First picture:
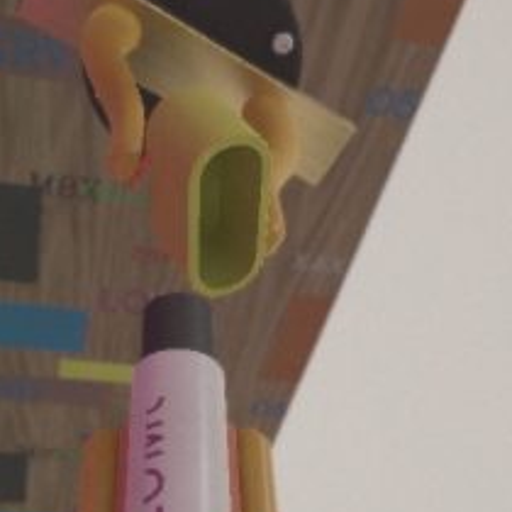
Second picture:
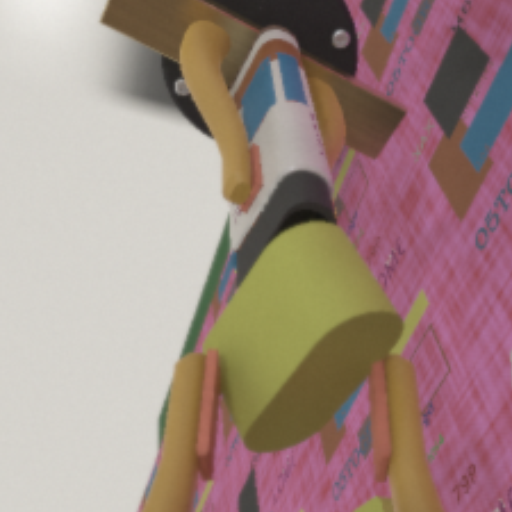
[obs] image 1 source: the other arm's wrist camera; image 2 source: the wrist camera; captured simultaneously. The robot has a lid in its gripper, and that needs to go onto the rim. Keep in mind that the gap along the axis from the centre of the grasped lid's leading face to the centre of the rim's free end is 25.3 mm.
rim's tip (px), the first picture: [178, 359]
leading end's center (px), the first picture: [229, 221]
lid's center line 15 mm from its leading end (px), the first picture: [192, 178]
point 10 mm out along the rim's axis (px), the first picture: [178, 315]
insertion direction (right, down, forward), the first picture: [0.00, 0.74, -0.67]
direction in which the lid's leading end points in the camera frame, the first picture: [0.40, 0.65, -0.64]
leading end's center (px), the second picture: [272, 298]
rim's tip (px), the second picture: [285, 261]
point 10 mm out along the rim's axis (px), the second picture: [290, 292]
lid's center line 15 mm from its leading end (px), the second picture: [313, 373]
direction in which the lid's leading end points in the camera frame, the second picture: [-0.41, -0.74, 0.54]
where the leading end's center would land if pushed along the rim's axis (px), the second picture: [263, 213]
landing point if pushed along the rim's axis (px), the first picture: [236, 325]
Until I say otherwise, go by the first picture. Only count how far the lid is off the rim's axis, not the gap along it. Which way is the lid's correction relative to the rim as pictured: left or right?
Left
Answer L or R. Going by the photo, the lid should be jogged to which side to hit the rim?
L
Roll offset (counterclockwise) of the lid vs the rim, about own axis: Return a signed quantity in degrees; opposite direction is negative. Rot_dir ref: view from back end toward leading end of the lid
0
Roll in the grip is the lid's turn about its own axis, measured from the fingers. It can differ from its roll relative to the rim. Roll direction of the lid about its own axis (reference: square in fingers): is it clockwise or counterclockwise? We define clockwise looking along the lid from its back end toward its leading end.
clockwise
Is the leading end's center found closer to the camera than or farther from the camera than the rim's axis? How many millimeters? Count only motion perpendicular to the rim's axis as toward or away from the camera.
closer, 6.8 mm
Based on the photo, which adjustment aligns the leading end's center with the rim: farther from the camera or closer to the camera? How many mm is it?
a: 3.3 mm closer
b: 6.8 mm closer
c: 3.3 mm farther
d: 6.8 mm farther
d
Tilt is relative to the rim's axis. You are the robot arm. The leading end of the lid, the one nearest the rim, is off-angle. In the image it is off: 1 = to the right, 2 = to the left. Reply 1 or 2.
1
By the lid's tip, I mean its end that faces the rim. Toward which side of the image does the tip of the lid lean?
Right
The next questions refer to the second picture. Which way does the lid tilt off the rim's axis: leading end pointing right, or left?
left
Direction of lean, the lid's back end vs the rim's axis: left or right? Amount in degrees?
right, 18 degrees
